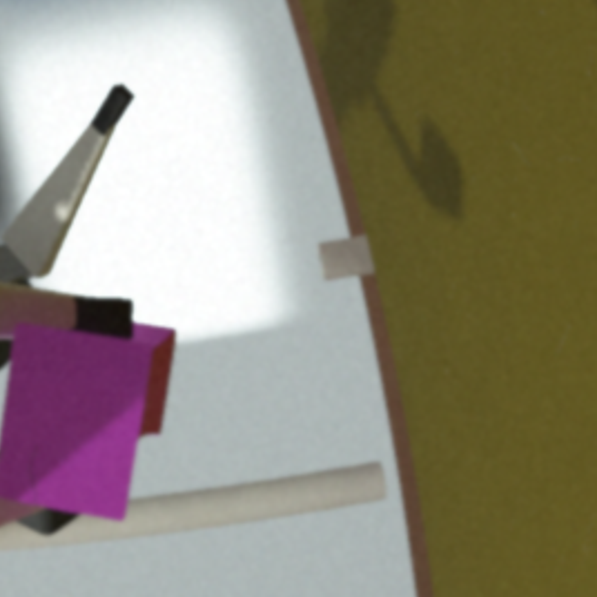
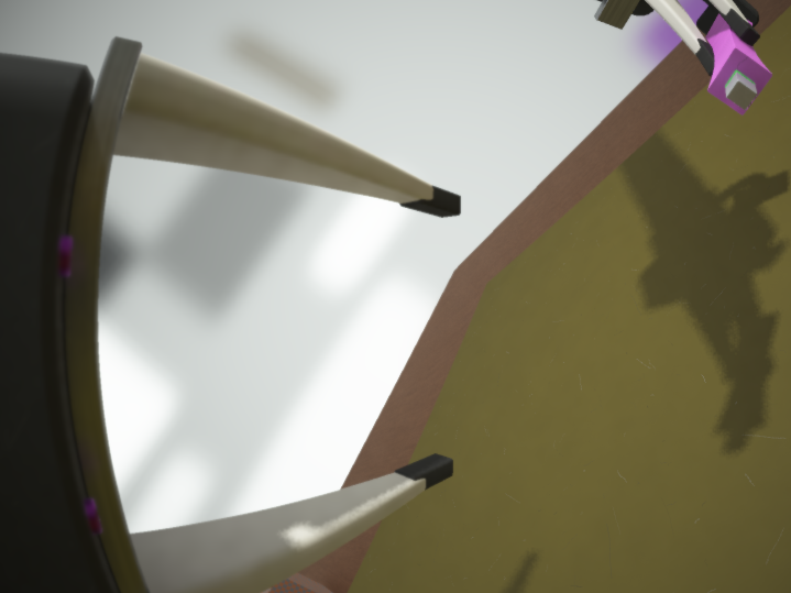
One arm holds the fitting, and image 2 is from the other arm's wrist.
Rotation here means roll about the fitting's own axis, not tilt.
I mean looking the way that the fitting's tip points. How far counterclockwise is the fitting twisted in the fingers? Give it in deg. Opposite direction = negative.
-7
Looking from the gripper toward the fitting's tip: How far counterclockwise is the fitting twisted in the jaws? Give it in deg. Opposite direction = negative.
-7
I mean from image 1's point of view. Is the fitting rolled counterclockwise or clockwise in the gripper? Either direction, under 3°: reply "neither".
Clockwise
